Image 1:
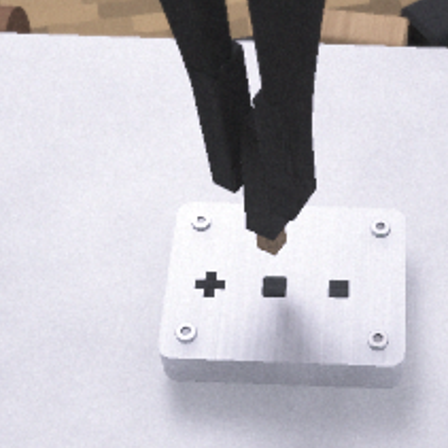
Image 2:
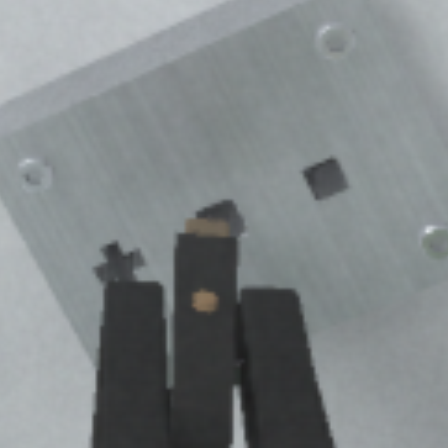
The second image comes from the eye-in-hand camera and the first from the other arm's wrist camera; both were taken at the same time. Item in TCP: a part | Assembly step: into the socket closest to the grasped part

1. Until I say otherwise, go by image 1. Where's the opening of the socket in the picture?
(274, 286)

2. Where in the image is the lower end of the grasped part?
(272, 245)

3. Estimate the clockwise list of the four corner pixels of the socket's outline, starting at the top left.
(263, 276), (287, 276), (285, 297), (261, 296)

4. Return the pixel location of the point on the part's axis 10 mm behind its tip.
(268, 212)

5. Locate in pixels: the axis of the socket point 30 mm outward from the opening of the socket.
(267, 202)

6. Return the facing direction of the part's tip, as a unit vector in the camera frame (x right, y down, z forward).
[0.01, 0.66, 0.76]

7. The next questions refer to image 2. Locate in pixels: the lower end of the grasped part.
(206, 237)

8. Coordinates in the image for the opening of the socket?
(221, 223)

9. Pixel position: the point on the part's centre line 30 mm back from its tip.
(202, 400)

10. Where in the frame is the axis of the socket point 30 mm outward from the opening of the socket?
(243, 395)

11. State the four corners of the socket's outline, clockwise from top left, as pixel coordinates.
(193, 214), (230, 198), (249, 232), (211, 248)

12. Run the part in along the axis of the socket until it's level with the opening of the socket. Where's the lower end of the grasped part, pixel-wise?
(202, 194)

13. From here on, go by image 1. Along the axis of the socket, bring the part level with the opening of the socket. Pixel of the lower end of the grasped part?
(274, 269)

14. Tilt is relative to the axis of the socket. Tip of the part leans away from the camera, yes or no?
No

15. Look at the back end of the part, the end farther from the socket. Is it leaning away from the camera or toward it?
Away

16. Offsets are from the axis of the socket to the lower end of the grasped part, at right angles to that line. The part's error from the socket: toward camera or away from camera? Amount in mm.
Away from camera, 4.2 mm.

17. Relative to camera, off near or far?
Far

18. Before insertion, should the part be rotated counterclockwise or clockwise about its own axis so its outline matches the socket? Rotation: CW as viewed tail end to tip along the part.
Counterclockwise
